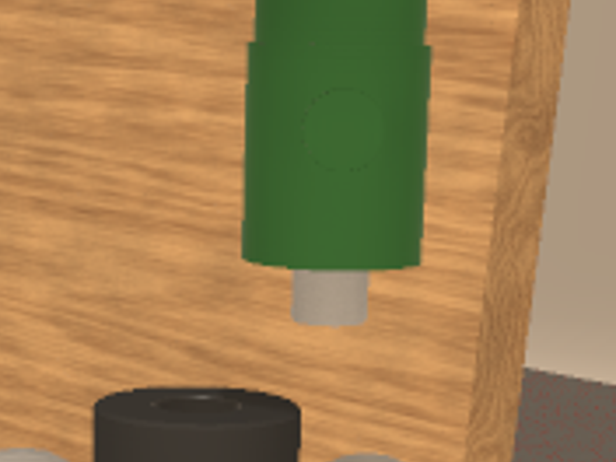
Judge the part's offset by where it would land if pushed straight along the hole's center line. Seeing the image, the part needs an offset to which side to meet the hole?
The left
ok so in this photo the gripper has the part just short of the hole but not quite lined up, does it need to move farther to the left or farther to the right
farther to the left
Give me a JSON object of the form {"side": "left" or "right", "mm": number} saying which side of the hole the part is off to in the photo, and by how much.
{"side": "right", "mm": 12}
